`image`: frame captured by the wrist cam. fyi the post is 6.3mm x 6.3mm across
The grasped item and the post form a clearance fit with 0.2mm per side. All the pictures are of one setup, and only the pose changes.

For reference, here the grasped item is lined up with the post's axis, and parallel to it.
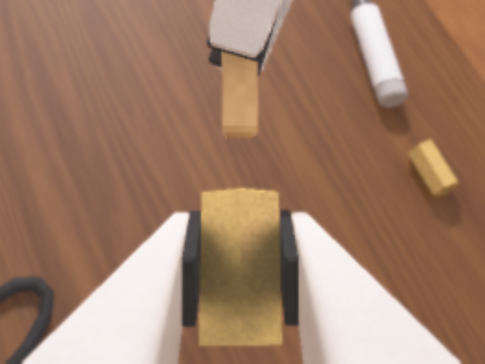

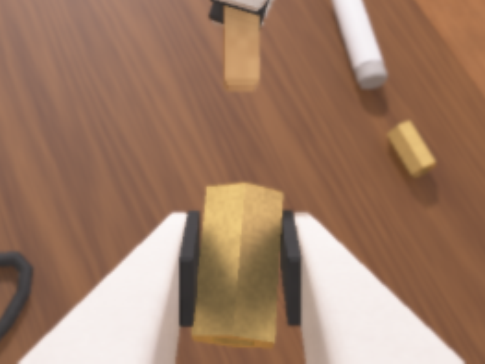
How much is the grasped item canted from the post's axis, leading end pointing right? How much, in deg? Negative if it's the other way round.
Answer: 5
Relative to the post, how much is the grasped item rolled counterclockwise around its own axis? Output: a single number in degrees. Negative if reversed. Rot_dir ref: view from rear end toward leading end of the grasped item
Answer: 2
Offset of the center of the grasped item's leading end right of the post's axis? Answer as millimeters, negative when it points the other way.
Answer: 0.6
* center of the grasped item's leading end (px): (244, 194)
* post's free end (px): (241, 88)

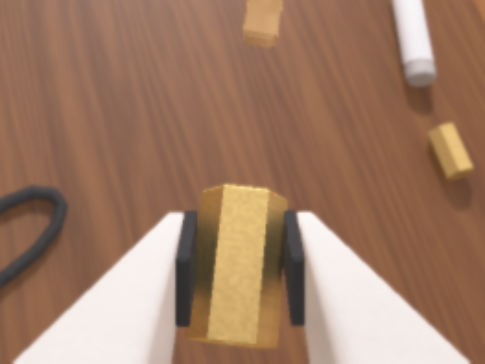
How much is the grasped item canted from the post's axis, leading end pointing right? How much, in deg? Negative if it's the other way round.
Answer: -3
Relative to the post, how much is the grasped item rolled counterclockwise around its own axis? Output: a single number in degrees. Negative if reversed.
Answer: 29
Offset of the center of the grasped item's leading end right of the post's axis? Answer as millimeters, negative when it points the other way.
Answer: 1.5
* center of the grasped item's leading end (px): (245, 194)
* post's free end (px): (259, 41)

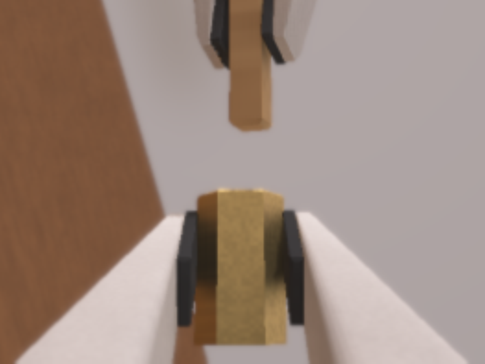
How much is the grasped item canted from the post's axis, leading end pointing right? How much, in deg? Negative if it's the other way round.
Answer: 0
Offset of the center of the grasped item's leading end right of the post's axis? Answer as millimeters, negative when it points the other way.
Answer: -1.9
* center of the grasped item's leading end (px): (240, 195)
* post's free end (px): (251, 128)

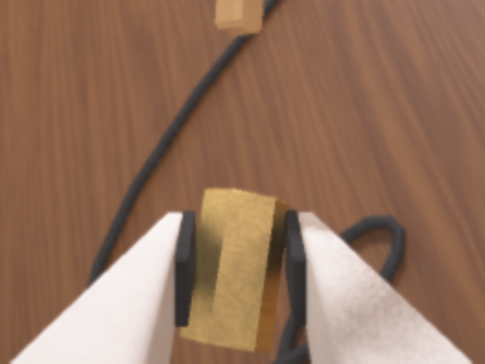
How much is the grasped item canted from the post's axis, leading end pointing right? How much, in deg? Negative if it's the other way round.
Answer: 6
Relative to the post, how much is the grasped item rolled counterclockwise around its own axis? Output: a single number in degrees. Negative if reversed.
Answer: -15
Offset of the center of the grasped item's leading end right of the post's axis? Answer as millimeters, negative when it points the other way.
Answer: 3.5
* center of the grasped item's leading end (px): (247, 196)
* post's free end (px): (238, 30)

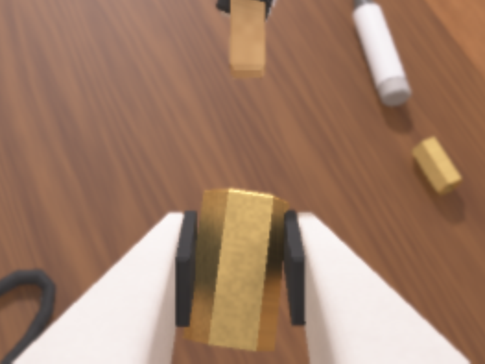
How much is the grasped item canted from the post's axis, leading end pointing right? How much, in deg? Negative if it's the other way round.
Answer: 8
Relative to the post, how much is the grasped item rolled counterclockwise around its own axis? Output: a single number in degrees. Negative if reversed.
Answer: 24
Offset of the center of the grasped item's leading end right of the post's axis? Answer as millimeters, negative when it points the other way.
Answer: -0.3
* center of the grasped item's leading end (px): (246, 196)
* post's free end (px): (247, 74)

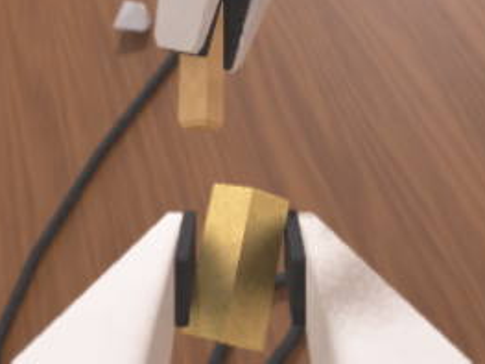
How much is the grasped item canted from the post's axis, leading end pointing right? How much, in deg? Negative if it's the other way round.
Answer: 12
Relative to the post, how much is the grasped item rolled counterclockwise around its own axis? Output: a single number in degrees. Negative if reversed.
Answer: -30
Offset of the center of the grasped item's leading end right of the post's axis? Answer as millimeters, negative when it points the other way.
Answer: 9.2
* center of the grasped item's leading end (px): (251, 195)
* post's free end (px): (200, 128)
